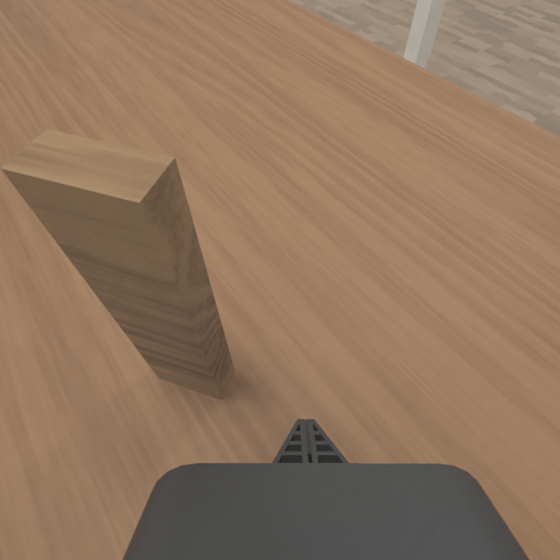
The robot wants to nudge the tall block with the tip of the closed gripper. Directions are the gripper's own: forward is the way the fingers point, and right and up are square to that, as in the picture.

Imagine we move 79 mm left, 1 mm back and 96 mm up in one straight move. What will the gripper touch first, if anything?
The tall block
